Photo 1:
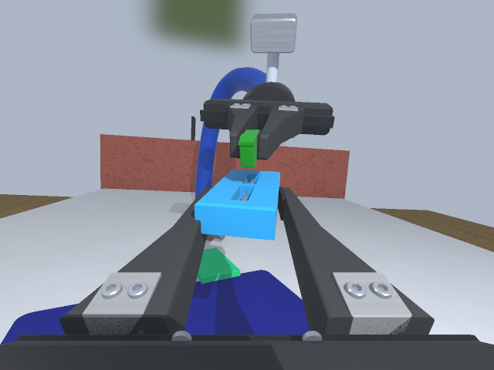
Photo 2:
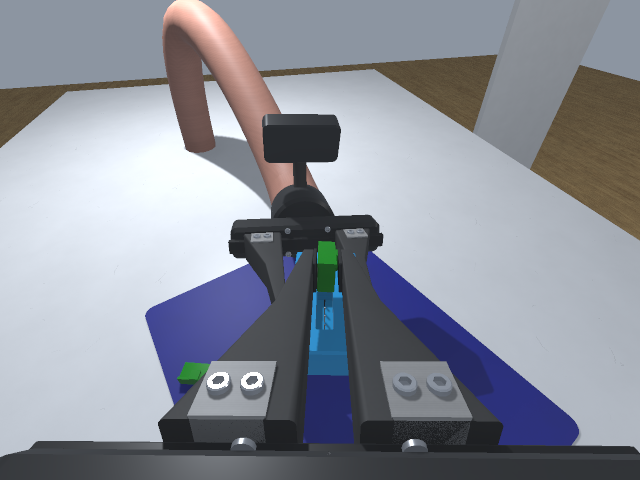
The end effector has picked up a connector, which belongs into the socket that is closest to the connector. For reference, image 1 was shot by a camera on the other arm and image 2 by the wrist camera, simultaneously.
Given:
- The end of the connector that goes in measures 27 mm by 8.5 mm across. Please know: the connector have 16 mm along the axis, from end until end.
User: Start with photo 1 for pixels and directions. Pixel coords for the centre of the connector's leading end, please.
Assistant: [250, 159]
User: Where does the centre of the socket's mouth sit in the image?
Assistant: [251, 178]
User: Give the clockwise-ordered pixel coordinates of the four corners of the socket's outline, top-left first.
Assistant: [248, 173], [260, 174], [255, 184], [241, 183]
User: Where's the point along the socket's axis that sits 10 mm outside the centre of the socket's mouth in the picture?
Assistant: [252, 164]
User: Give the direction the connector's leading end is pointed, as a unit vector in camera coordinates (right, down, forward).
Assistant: [0.04, 0.90, 0.44]
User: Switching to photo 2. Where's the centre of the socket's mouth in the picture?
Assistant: [324, 309]
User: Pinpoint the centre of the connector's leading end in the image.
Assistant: [325, 279]
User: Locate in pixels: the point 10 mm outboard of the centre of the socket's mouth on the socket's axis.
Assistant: [324, 295]
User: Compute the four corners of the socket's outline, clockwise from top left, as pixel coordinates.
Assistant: [316, 291], [332, 292], [333, 329], [315, 329]
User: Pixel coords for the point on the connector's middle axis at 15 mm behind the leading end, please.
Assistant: [326, 252]
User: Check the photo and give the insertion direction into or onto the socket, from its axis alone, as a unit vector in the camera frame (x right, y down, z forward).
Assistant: [-0.01, 0.85, 0.53]
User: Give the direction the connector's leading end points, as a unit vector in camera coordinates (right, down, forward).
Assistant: [-0.05, 0.93, 0.36]
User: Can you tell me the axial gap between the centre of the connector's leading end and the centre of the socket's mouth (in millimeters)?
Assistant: 14.3 mm
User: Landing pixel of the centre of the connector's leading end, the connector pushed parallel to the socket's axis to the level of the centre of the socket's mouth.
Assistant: [324, 299]
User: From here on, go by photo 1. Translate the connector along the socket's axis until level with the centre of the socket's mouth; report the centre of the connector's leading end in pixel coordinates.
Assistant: [250, 181]
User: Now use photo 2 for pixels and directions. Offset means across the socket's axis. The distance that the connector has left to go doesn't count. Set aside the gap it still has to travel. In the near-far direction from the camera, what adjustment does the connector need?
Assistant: Move it nearer the camera.
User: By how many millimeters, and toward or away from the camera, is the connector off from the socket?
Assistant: 7.4 mm away from the camera.
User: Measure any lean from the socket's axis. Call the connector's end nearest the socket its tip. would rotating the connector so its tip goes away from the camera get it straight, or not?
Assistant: yes
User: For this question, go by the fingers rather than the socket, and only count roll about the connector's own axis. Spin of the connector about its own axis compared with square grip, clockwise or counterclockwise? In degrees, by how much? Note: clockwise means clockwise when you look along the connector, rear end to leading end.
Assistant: Counterclockwise, 1 deg
